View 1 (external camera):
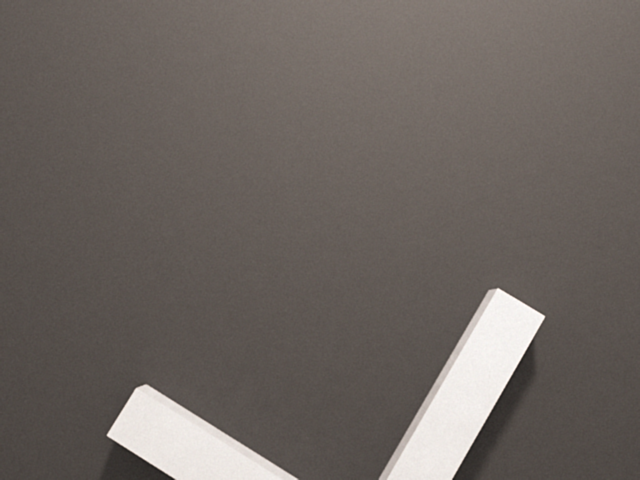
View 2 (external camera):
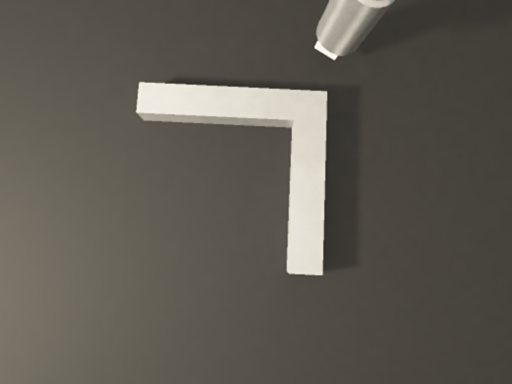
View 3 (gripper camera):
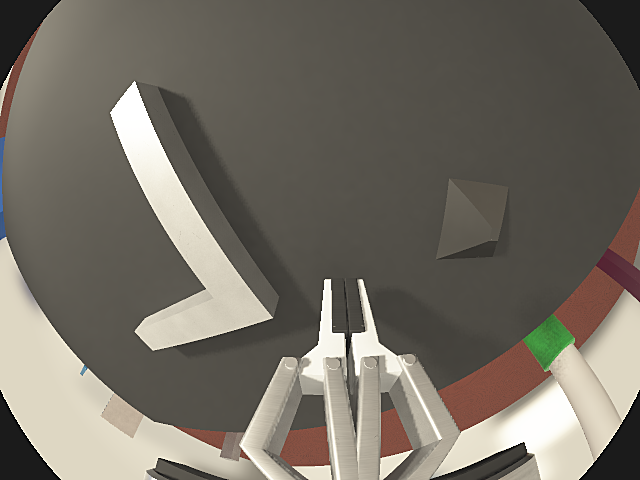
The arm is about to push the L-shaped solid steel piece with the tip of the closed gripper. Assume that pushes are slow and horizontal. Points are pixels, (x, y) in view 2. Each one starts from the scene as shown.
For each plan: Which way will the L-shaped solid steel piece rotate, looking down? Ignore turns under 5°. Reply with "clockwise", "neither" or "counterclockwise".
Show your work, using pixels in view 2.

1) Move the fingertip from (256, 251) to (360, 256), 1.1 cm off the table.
Center of mass: (264, 145)
Looking along the push, its line passes 9.6 cm right of the center of mass.
Pushing on the right turns it counterclockwise.
Answer: counterclockwise

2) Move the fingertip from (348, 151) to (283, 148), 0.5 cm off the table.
Center of mass: (264, 145)
The line of the push goes through the center of mass.
That leaves almost no lever to turn it.
Answer: neither
